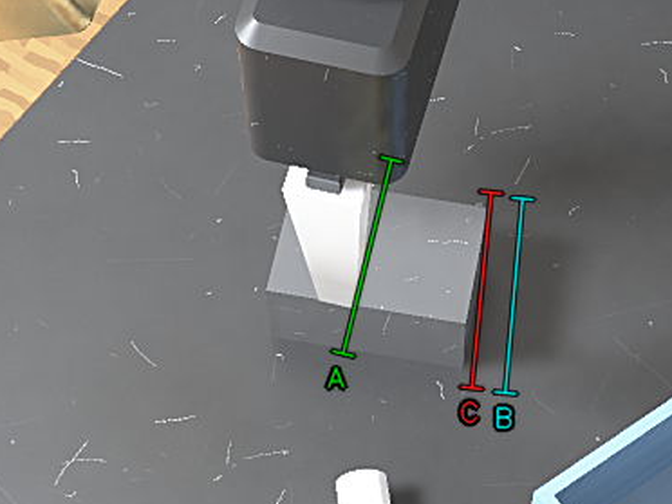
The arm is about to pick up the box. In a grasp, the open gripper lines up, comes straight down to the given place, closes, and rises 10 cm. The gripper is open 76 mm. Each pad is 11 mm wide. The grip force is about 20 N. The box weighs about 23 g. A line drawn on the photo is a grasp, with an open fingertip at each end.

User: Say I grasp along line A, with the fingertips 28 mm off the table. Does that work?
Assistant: Yes.
